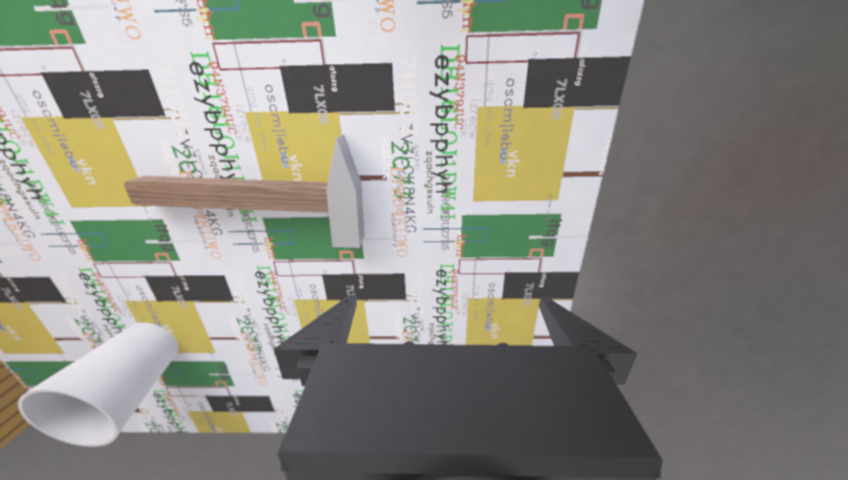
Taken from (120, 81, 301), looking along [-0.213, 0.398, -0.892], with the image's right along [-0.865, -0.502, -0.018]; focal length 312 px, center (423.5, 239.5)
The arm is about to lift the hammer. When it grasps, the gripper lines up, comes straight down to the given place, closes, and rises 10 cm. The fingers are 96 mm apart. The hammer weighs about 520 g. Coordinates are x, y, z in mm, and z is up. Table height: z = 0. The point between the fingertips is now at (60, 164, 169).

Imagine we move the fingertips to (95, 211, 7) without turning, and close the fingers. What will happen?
A finger hits the hammer on the way in.

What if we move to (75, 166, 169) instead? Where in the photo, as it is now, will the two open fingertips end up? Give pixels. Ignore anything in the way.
(327, 289) and (512, 291)

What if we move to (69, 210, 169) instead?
(308, 346) and (474, 349)
